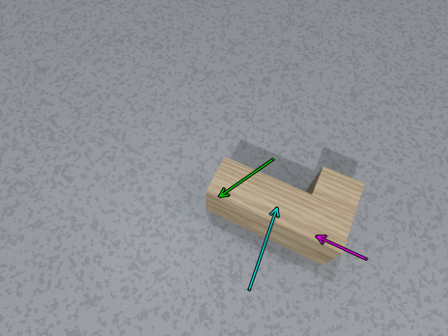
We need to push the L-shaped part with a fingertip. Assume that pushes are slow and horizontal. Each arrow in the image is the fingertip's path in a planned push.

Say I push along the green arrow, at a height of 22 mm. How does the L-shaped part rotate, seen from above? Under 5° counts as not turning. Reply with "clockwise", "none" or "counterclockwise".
counterclockwise
